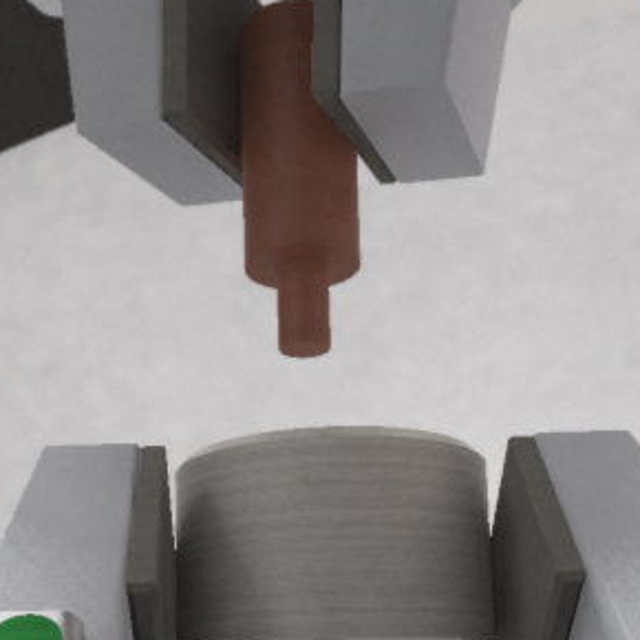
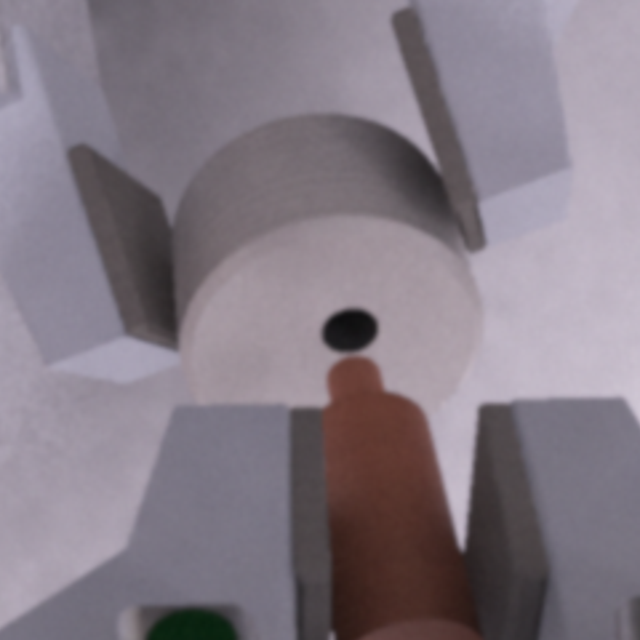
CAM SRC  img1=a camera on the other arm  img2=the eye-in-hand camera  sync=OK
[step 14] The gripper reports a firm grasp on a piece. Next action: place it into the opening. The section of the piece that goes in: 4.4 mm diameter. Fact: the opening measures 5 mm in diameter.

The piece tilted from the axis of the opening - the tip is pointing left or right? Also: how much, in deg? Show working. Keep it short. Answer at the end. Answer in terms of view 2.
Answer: Tip at (353, 375)
20 mm back along its center line: (393, 570)
If it were straight, that would be at (393, 571)
The difference has a component of 0.1 px right
At about 14.58 px/mm, that's 0.1 / 14.58 = 0.0 mm
Its tail end leans asin(0.0 / 20) = 0° that way
Answer: 0°
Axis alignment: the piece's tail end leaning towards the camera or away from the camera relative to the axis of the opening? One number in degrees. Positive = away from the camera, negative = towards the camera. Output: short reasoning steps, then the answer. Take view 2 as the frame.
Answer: If it were straight, the piece would be seen about 43° from end-on
It's seen about 43° from end-on
Its tail end leans 43 - 43 = 0°
Answer: 0
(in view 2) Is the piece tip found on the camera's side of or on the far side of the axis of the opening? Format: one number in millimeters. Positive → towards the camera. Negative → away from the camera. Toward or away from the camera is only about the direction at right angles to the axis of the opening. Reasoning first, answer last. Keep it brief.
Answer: View 2: tip at (353, 375), opening at (350, 331)
View 1: tip at (304, 350), opening at (305, 458)
Let g be the gap along the axis, d the offset away from view 2's camera, and s the offset to the right in view 2
s ≈ -0.5 mm
In view 2 it looks 3.4 mm out along the axis: 0.65 g + 0.76 d = 3.4
In view 1 it looks 9.0 mm out along the axis: 0.97 g - 0.22 d - 0.02 s = 9.0
Solving: g = 8.6 mm, d = -2.9 mm
Answer: 2.9
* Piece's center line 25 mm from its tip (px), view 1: (296, 68)
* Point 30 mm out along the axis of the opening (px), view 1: (296, 125)
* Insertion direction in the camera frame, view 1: [0.02, 0.99, -0.12]
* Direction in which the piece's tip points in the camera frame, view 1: [0.02, 0.99, -0.11]
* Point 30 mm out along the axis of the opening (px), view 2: (408, 610)
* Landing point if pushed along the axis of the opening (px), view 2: (339, 306)
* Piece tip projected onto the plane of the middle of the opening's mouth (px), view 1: (307, 450)
